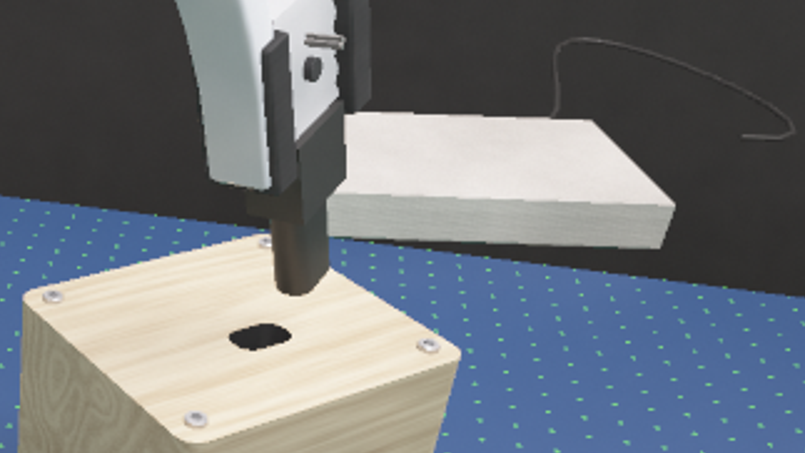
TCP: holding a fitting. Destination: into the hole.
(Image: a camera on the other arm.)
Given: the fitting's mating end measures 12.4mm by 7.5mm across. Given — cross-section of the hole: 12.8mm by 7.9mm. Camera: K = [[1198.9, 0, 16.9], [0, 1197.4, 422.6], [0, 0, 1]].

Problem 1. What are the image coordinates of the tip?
(302, 277)

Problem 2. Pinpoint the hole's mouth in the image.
(260, 336)

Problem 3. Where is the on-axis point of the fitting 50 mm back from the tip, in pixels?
(285, 29)

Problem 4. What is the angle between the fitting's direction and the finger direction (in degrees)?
0.0°

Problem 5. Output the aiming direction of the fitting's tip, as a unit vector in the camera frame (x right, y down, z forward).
[0.21, 0.73, 0.65]

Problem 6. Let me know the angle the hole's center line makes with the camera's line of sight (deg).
60.3°

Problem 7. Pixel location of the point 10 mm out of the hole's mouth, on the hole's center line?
(267, 290)

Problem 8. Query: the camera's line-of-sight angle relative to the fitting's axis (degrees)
54.1°

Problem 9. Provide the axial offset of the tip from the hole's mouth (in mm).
10.9 mm

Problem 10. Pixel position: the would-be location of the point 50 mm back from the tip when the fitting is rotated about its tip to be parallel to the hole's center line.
(351, 10)

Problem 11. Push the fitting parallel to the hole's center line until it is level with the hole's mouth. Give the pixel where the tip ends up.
(293, 327)

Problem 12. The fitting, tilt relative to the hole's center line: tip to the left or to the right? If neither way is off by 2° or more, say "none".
right

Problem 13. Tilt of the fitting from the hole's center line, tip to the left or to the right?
right

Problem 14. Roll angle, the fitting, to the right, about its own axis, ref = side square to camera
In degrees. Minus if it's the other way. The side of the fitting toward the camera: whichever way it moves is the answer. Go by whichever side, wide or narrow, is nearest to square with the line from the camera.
-29.8

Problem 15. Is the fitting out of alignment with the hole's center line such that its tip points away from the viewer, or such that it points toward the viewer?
away

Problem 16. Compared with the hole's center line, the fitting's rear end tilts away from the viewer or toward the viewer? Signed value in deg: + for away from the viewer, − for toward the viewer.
-9.9

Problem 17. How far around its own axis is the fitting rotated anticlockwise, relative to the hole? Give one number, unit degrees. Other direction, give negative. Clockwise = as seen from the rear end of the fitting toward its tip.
22.6

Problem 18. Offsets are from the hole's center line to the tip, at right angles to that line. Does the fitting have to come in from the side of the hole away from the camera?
Yes

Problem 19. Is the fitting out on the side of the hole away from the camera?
Yes
